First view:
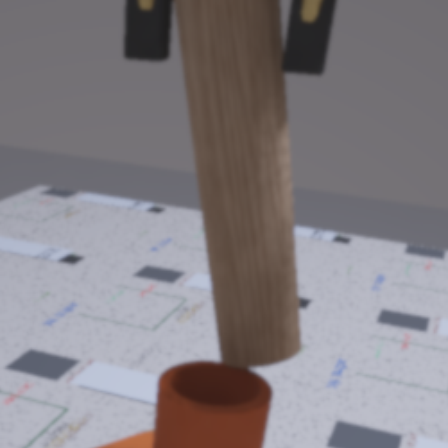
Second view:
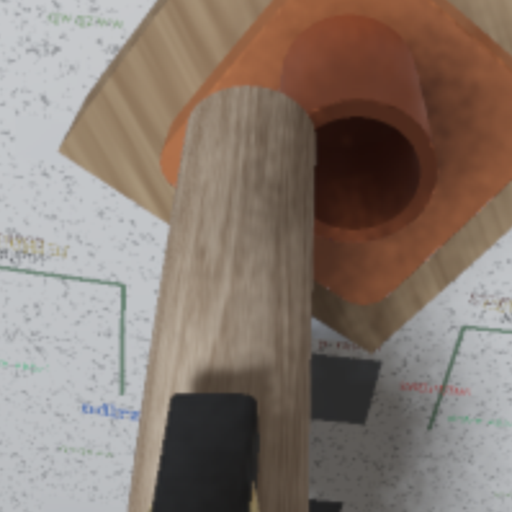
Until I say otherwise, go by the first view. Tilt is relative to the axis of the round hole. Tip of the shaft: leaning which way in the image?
Right
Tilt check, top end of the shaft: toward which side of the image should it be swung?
Right
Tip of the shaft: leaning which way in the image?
Right
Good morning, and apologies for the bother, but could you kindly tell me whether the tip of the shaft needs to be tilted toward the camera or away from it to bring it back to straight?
Away
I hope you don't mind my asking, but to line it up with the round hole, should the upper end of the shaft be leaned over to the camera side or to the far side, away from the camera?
Camera side
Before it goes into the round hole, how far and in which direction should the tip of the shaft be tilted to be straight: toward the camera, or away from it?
2° away from the camera
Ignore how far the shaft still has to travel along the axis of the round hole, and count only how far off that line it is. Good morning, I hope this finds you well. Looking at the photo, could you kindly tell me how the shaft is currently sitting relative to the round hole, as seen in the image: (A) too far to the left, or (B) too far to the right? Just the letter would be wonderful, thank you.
B
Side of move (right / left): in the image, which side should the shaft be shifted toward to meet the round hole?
Left
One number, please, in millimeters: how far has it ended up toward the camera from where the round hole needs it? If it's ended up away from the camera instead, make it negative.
-18 mm
